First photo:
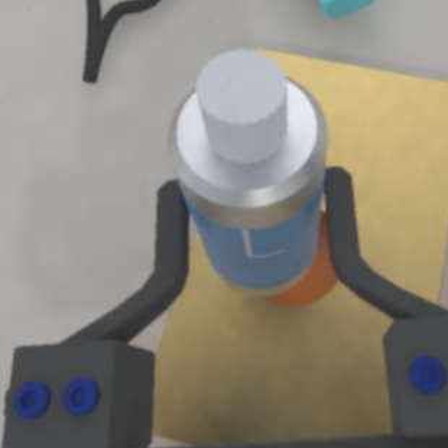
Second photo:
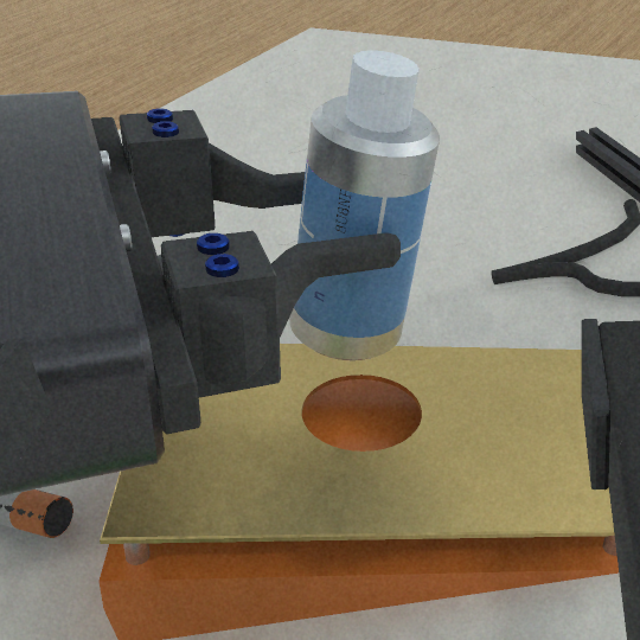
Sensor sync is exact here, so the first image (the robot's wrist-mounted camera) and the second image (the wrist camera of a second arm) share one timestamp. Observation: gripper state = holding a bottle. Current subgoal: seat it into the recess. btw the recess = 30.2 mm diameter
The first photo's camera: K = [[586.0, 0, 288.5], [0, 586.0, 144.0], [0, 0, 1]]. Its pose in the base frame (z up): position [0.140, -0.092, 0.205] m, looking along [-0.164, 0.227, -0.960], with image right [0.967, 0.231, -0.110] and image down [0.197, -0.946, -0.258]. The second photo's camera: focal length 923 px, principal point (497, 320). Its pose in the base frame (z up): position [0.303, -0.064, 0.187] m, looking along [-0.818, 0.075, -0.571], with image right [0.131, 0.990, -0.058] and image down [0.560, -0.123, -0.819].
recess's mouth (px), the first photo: (292, 252)
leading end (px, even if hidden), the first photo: (262, 244)
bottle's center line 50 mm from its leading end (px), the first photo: (249, 146)
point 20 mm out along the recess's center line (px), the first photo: (288, 231)
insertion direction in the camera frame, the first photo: [0.07, 0.42, 0.90]
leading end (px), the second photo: (345, 330)
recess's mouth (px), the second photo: (362, 411)
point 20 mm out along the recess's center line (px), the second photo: (365, 346)
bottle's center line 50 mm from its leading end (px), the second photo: (373, 145)
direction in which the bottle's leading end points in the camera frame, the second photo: [-0.21, 0.80, 0.56]
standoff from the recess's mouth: 0.0209 m
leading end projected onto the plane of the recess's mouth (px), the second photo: (343, 397)
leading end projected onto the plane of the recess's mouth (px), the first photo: (270, 264)
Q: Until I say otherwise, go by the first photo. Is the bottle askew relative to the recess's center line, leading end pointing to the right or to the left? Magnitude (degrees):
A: left, 4°
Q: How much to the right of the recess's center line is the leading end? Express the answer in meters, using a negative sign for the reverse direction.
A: -0.0064
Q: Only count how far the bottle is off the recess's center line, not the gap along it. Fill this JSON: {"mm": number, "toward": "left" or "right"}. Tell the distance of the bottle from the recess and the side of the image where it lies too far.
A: {"mm": 6.4, "toward": "left"}
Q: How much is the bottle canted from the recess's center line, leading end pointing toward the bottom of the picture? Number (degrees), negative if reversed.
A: +5
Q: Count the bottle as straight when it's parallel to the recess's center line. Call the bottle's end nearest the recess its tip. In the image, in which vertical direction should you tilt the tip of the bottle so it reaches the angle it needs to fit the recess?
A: Up
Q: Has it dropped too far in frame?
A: Yes
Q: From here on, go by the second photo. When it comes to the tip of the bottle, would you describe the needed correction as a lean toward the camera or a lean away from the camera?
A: Toward
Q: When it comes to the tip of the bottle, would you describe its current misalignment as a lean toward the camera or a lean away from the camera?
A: Away
